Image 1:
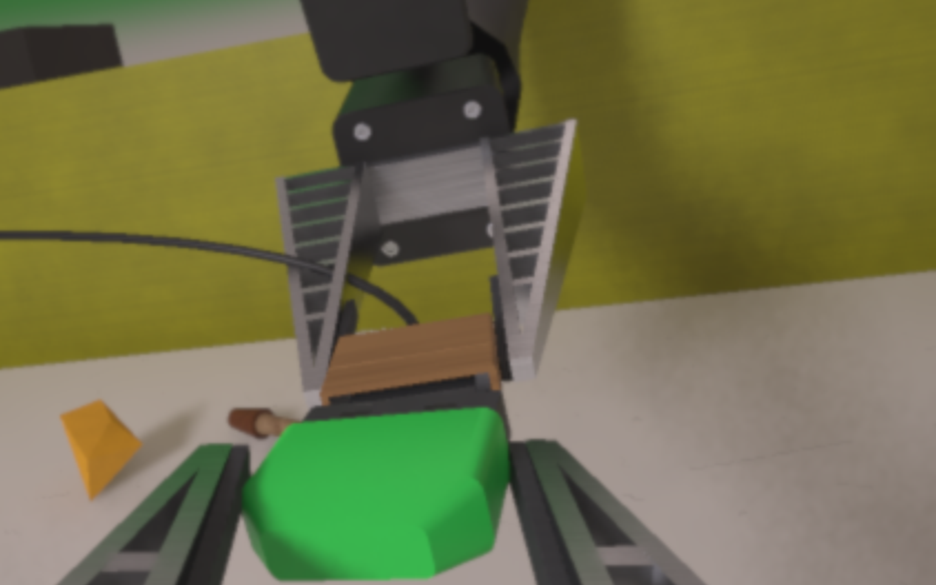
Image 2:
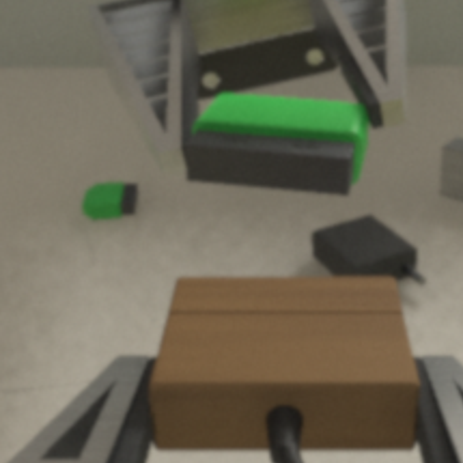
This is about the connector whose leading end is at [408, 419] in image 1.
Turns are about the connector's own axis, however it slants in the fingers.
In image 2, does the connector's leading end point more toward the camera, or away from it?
toward

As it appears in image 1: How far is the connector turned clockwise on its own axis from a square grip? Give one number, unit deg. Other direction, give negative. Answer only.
-13

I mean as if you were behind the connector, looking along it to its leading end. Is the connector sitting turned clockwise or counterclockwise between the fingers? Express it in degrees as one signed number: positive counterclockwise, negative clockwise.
13
